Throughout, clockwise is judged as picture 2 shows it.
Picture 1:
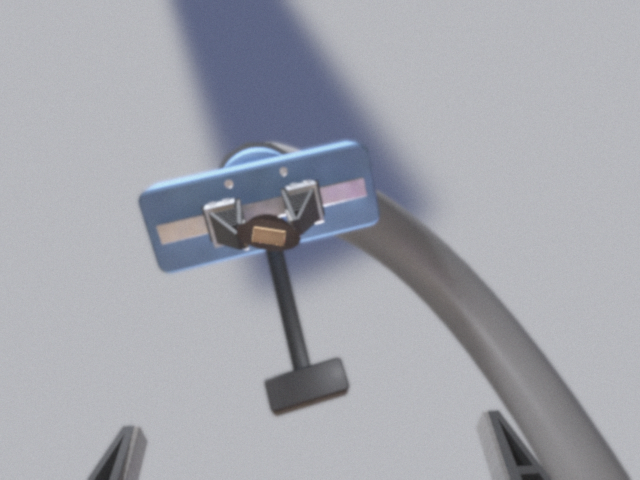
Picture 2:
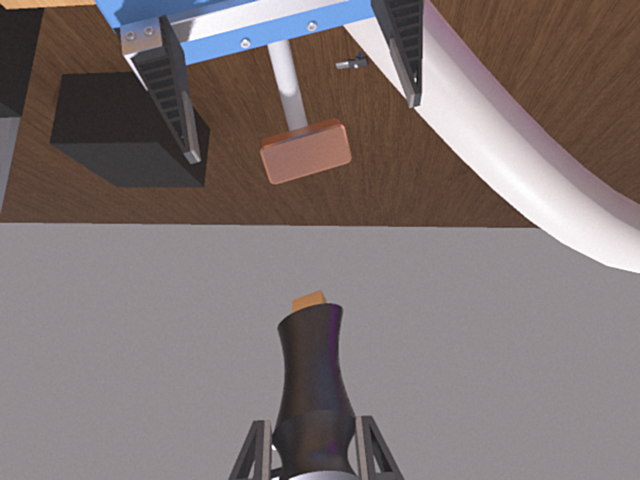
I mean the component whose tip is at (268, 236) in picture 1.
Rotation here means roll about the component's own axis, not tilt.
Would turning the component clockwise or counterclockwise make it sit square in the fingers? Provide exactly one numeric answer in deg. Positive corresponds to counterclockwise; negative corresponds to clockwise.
-22
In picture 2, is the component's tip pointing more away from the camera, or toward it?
away
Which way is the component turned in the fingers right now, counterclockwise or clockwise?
counterclockwise
